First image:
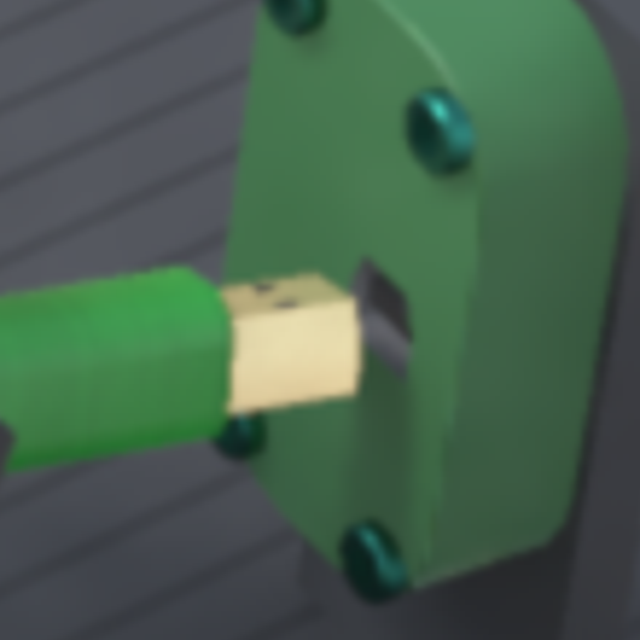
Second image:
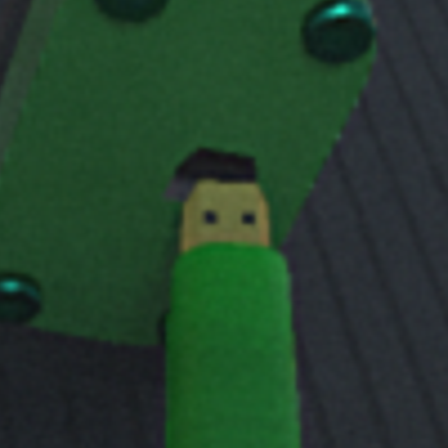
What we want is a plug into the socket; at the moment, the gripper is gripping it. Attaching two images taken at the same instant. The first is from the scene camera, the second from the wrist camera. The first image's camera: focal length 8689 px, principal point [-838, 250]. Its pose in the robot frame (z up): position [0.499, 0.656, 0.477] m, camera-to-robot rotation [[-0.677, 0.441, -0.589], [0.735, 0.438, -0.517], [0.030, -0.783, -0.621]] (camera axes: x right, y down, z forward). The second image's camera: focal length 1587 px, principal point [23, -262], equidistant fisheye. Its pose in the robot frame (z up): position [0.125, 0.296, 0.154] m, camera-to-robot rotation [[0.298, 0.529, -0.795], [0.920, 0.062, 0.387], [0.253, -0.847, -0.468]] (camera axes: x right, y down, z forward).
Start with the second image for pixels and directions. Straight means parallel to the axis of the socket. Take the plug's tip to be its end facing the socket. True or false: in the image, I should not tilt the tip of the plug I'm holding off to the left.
False
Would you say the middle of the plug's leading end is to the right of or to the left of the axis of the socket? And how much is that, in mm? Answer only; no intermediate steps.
right, 1 mm
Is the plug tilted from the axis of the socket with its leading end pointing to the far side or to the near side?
far side
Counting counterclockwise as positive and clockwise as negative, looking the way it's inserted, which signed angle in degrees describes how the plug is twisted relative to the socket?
15°
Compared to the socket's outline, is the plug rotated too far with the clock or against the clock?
against
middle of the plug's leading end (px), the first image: [334, 329]
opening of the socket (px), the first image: [380, 314]
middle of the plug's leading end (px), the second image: [225, 210]
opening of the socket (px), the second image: [214, 178]
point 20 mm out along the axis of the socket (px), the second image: [230, 331]
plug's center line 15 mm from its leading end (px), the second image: [228, 313]
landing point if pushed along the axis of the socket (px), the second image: [221, 176]
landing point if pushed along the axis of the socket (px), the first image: [385, 312]
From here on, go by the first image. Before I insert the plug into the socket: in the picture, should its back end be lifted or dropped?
Dropped
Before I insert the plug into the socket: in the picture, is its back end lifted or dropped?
Lifted
